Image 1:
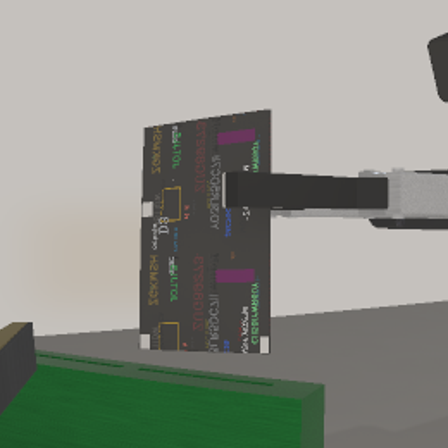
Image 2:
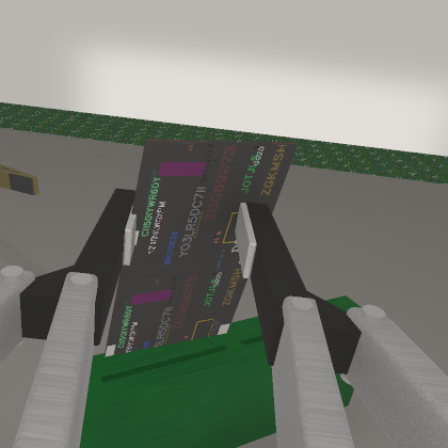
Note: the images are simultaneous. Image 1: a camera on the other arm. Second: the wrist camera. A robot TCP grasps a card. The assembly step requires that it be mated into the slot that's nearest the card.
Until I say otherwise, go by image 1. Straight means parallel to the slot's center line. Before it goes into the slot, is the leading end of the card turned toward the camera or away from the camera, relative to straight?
toward

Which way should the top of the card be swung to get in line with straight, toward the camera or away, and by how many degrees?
Toward the camera, 8°

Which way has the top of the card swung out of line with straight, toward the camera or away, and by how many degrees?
Away from the camera, 8°
